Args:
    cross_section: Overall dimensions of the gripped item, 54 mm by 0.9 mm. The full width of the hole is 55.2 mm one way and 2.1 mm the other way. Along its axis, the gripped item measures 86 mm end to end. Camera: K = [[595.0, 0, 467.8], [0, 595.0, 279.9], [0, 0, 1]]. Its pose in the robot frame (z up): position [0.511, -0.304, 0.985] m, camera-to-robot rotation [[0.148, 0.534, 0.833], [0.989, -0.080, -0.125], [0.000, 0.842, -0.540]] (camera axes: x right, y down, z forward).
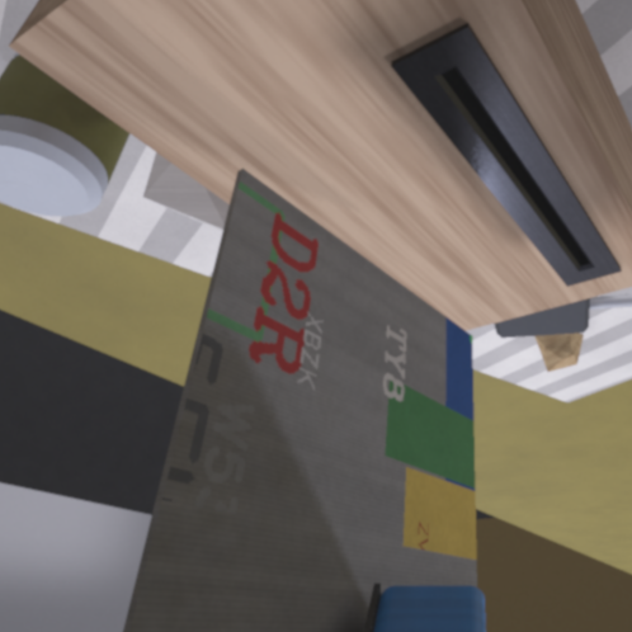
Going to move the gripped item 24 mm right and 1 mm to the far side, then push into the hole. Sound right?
Yes. It's already straight, so go ahead.

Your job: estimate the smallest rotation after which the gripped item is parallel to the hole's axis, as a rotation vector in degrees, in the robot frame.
[1, -1, 0]

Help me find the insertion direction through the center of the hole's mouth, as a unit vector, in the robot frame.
[0.00, 0.00, -1.00]

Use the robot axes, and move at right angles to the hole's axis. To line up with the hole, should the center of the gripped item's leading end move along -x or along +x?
+x

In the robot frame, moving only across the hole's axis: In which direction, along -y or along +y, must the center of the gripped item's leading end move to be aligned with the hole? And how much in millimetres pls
+y, 24 mm

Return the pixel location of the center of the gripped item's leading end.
(380, 269)

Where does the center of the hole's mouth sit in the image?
(530, 190)

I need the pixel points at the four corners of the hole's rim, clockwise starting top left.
(442, 79), (455, 72), (590, 265), (580, 268)

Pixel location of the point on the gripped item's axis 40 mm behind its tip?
(358, 553)

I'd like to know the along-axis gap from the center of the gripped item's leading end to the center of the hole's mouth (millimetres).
18 mm

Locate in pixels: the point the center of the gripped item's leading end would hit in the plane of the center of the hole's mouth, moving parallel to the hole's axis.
(388, 183)

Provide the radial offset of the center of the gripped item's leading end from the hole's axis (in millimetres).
24 mm
